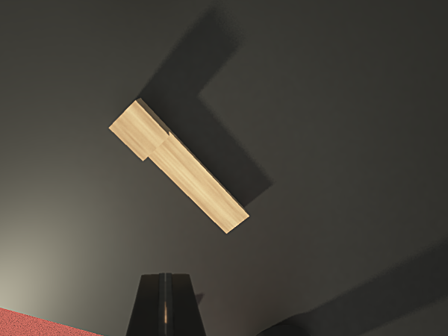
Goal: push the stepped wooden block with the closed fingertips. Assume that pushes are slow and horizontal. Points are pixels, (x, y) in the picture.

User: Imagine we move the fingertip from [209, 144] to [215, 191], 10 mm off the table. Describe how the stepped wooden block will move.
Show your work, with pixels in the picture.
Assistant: In the picture, it goes mostly down.
The center of mass is at [176, 161].
The push's line passes right of the center of mass.
Pushing down, right of the center of mass, turns it clockwise.
Answer: It slides, and turns clockwise by about 10° (seen from above).
